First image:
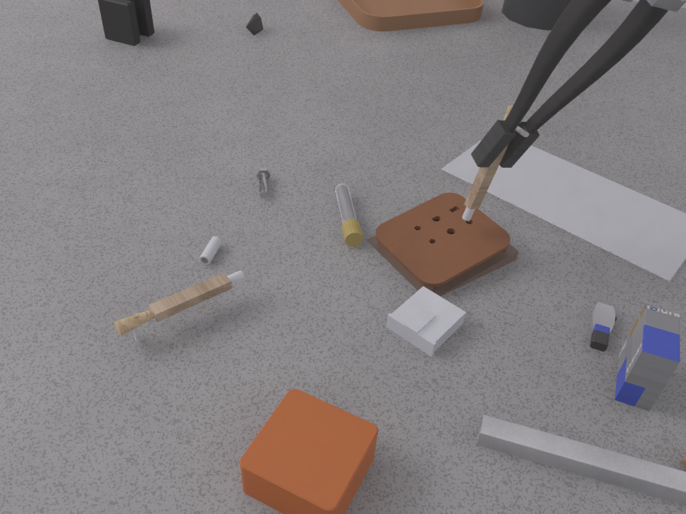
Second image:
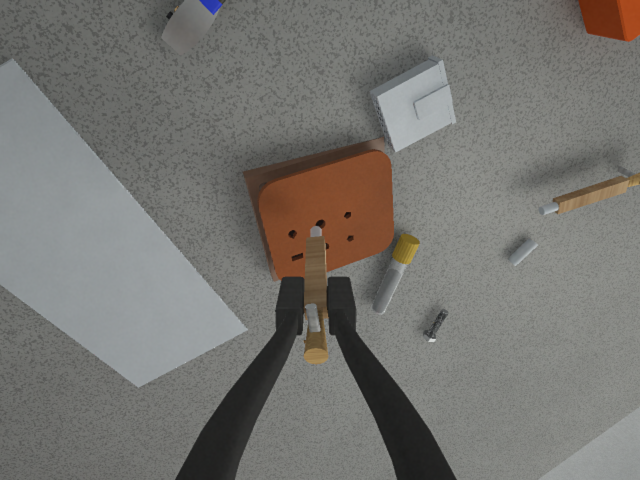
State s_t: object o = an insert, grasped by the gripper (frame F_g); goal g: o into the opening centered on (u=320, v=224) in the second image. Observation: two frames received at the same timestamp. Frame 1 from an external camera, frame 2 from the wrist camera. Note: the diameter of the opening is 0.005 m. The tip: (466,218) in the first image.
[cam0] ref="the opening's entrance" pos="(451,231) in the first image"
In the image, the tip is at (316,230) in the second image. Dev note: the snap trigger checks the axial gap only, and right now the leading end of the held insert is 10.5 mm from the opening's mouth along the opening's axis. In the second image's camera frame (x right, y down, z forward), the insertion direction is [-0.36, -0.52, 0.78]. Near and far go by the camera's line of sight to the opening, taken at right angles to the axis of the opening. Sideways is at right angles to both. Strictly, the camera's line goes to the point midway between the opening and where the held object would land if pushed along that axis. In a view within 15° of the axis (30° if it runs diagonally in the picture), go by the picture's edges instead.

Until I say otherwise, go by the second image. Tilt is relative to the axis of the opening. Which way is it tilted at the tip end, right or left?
right
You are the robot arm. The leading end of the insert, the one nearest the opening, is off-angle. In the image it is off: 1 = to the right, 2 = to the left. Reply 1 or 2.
1
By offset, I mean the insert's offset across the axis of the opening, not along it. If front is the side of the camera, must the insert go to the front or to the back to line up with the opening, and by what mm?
To the back, 6.8 mm.
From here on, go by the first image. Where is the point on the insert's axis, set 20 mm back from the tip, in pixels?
(479,188)
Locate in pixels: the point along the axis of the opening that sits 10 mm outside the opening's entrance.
(452,218)
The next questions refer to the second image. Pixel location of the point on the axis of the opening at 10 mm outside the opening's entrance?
(328,235)
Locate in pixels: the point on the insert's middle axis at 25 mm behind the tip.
(316,267)
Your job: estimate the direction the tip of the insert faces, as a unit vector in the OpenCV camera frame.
[0.00, -0.59, 0.81]
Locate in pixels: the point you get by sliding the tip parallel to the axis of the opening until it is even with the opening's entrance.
(307,219)
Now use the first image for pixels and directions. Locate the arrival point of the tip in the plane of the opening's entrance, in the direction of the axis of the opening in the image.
(464,232)
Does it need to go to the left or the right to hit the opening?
left
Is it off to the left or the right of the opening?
right
